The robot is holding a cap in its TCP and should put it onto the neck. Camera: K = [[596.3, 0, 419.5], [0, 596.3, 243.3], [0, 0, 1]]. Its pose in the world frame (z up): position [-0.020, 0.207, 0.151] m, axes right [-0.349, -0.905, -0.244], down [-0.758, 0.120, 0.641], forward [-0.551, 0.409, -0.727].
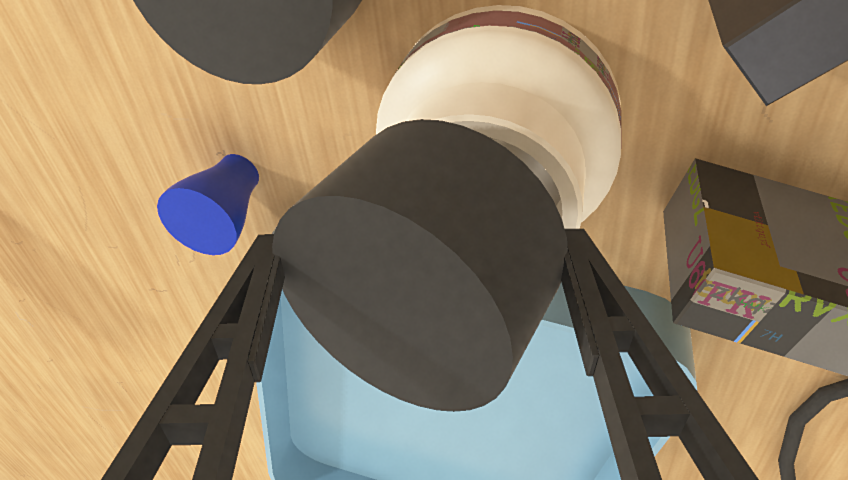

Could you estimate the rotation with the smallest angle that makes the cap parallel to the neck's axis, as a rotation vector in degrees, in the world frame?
[14, -5, 0]
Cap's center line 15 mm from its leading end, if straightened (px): x=437, y=274

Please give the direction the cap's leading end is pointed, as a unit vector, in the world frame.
[-0.09, -0.24, -0.97]
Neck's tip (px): x=475, y=209

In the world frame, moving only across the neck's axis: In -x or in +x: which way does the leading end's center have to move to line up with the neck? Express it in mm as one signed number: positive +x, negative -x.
-3.2

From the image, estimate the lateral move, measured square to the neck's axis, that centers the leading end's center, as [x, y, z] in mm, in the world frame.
[-3.2, -2.5, 0.0]

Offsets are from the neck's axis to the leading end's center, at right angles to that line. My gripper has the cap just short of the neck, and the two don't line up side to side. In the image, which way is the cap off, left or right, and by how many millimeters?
Left, 3.8 mm

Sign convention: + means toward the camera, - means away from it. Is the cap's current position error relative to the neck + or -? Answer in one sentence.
The error is +.
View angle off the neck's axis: 39°

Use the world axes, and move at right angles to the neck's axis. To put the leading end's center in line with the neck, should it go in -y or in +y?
-y
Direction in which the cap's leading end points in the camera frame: [0.49, -0.58, 0.65]
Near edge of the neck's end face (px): x=502, y=126

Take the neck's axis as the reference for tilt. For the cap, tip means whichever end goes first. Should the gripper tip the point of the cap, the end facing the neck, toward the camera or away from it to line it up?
Away from it

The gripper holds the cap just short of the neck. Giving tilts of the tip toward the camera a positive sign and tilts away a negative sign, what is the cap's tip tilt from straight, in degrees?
+3°
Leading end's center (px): x=452, y=227
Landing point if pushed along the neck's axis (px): x=461, y=200

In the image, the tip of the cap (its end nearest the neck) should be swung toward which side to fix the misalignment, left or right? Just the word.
left

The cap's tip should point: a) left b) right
a
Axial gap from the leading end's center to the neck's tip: 10.3 mm
